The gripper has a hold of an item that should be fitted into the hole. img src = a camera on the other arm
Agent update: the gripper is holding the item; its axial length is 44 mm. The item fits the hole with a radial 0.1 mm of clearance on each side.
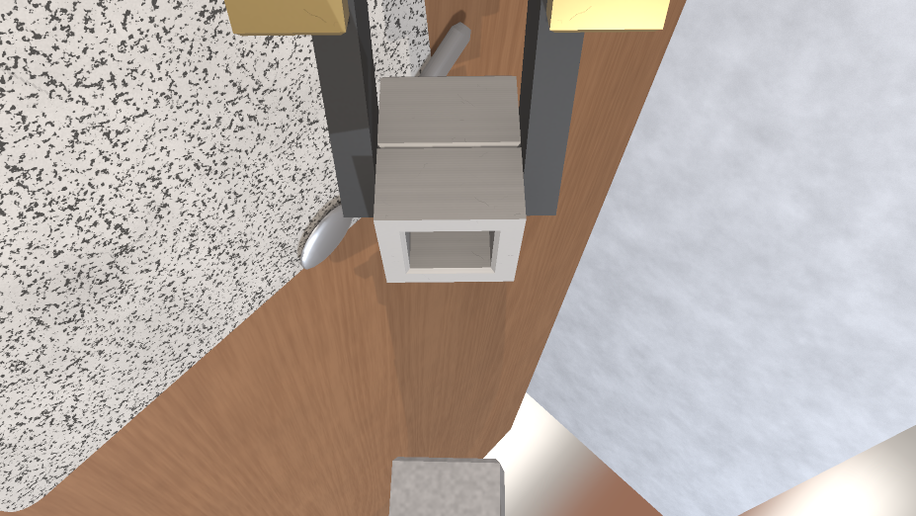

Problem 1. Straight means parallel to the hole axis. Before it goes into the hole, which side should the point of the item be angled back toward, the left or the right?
It should be angled back toward the left.
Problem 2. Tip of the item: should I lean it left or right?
Left.
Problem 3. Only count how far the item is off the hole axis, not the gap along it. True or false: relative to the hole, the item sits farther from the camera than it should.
False
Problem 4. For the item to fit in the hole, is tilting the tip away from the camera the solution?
Yes
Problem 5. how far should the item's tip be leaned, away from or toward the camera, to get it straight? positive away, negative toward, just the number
+4°
